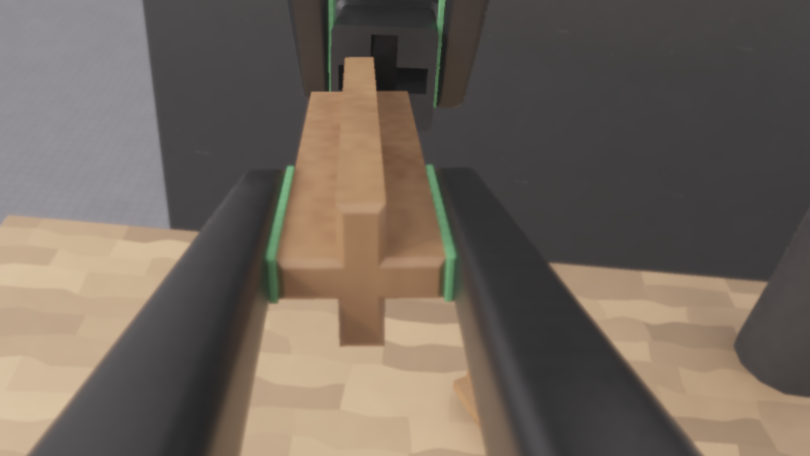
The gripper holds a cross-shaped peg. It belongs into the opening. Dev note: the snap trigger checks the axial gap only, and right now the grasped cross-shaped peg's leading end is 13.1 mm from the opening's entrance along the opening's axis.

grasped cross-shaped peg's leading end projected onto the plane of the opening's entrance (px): (363, 84)

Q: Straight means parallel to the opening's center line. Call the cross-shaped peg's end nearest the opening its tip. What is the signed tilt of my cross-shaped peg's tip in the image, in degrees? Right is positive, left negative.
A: -3.9°
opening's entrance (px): (382, 79)

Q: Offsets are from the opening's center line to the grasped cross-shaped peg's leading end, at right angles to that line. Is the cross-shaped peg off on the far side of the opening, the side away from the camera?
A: Yes

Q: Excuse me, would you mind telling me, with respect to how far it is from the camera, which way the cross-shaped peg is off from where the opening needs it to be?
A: Too far from the camera
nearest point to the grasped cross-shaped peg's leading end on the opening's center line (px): (380, 98)
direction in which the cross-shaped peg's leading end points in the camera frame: [-0.02, -0.44, 0.90]

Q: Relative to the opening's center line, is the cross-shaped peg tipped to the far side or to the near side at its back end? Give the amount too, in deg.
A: near side, 1.1°

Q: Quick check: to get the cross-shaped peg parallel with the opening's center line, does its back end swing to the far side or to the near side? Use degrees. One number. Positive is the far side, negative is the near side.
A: +1.1

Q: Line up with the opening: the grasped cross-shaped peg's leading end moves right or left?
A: right

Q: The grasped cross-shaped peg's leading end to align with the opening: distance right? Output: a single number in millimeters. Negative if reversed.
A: +3.9

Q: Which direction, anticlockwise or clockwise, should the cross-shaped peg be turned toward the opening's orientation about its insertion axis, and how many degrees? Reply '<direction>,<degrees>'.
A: clockwise,2.0

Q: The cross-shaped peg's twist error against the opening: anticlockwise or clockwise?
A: The twist error is anticlockwise.
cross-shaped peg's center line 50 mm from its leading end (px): (360, 218)
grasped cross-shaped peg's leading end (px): (359, 103)
